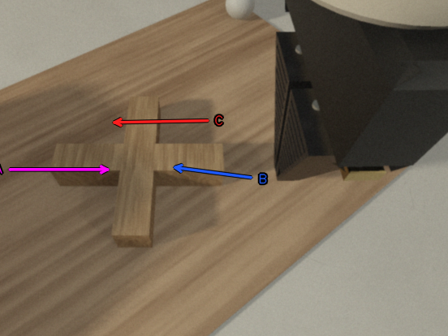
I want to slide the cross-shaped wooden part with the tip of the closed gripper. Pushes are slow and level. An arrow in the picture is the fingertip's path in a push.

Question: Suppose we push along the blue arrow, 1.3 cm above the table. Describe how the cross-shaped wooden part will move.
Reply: It slides along with almost no turn.
